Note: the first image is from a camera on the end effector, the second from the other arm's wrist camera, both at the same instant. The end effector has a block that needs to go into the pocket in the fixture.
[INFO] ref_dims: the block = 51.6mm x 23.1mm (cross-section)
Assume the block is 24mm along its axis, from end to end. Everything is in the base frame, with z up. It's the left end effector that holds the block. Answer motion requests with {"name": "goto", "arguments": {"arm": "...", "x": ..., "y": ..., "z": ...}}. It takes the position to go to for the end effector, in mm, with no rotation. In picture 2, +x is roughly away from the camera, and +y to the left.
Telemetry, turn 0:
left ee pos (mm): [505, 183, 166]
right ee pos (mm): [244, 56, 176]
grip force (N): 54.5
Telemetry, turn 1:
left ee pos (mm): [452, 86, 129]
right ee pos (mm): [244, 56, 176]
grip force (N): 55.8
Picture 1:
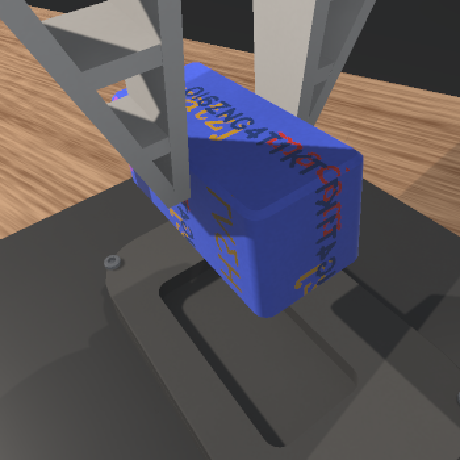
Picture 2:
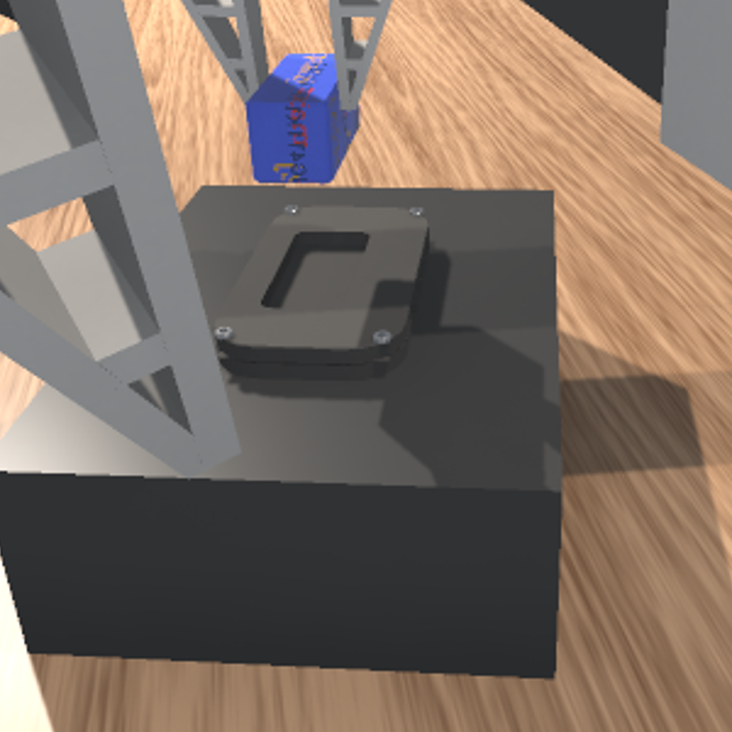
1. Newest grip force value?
55.8 N
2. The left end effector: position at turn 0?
[505, 183, 166]
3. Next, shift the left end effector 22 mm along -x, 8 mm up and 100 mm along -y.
{"name": "goto", "arguments": {"arm": "left", "x": 430, "y": -14, "z": 137}}
